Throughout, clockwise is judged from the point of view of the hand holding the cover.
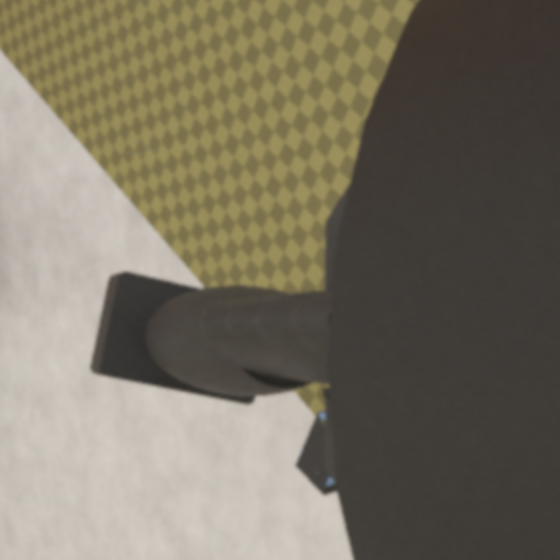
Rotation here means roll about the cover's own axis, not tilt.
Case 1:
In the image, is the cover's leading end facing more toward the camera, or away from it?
Away

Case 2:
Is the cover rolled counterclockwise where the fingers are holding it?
No
